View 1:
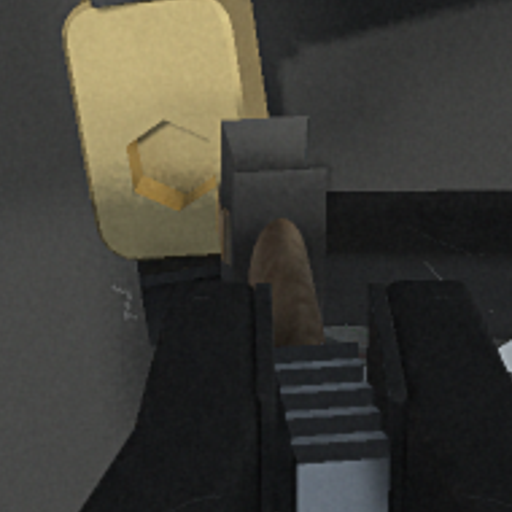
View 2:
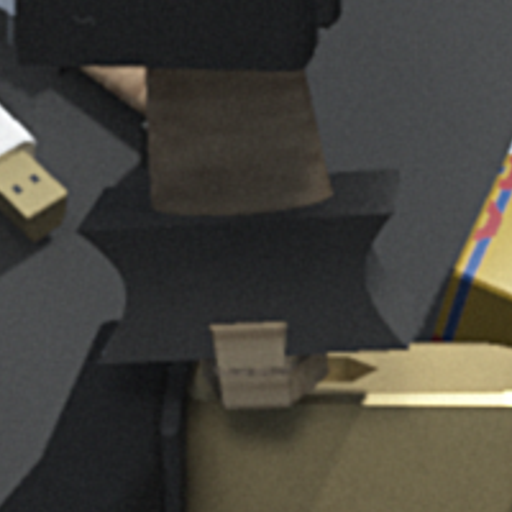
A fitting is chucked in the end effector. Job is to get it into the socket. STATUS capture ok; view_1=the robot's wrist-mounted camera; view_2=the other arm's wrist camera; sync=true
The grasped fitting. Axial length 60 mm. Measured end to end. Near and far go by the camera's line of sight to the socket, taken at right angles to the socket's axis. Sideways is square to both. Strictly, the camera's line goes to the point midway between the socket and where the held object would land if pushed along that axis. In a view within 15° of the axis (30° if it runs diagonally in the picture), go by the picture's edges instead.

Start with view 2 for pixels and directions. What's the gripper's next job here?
Tilt the fitting's back end 6.8° right and 14.8° away from the camera, pivoting on its tip. Turn it 8.5° counterclockwise, as seen from its back end. Shift the fitting 5 mm right and 11 mm away from the camera. Then guide it straight in.

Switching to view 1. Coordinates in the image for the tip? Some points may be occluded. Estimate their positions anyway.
(258, 203)

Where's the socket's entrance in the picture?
(171, 165)

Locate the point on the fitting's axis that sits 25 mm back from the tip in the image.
(286, 312)

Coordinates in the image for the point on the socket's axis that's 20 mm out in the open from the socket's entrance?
(137, 232)

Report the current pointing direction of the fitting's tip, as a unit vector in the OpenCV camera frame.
[-0.11, -0.33, 0.94]

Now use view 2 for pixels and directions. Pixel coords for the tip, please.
(266, 379)

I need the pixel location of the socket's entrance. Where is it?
(318, 368)

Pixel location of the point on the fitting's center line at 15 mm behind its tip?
(246, 238)

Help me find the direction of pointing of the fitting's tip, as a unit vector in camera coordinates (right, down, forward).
[0.12, 0.96, 0.24]

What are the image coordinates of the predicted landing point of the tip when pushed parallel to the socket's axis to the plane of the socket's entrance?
(266, 397)

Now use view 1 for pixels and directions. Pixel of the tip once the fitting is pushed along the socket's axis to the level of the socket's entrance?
(260, 198)
